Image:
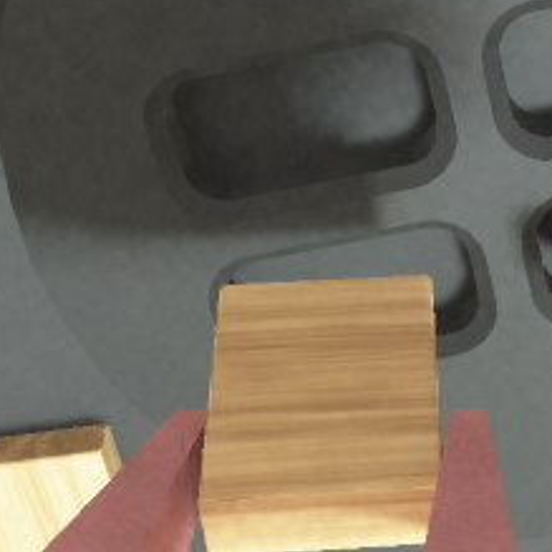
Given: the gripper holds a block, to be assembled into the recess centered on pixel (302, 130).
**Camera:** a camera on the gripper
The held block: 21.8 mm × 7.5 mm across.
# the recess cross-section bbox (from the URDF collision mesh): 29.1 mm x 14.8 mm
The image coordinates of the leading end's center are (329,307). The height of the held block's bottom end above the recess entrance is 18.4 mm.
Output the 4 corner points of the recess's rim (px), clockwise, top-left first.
(151,94), (417,41), (446,165), (194,215)
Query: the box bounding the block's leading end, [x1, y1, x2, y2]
[218, 274, 435, 341]
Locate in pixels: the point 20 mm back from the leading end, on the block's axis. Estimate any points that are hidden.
(326,440)
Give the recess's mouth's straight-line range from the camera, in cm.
17.5 cm
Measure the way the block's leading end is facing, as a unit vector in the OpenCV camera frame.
[-0.11, -0.69, 0.71]
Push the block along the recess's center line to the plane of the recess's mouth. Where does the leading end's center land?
(333,225)
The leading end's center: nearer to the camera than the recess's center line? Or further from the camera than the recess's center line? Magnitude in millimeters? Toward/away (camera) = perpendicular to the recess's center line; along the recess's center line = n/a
11.3 mm further
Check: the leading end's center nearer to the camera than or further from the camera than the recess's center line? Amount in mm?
11.3 mm further
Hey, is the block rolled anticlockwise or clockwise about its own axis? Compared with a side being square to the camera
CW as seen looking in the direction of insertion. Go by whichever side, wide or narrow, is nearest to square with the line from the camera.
anticlockwise
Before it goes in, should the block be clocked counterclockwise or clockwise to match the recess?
counterclockwise
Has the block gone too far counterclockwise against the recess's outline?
No
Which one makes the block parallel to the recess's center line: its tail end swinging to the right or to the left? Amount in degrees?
1° left
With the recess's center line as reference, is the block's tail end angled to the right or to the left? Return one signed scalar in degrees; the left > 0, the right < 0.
-1
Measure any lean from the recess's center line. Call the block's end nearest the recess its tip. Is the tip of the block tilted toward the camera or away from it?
toward
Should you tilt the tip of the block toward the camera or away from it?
away
